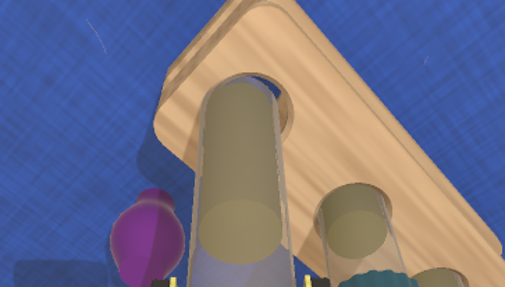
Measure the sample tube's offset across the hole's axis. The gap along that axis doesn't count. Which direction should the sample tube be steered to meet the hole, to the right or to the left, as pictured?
It should be steered to the right.
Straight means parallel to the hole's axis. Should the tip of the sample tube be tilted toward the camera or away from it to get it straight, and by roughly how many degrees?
Away from the camera, 4.5°
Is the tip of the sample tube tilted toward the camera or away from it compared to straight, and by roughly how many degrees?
Toward the camera, 4.5°
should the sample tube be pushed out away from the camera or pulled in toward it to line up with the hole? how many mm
pushed out away from the camera, 2.4 mm
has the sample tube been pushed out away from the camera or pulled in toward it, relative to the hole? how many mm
pulled in toward the camera, 2.4 mm
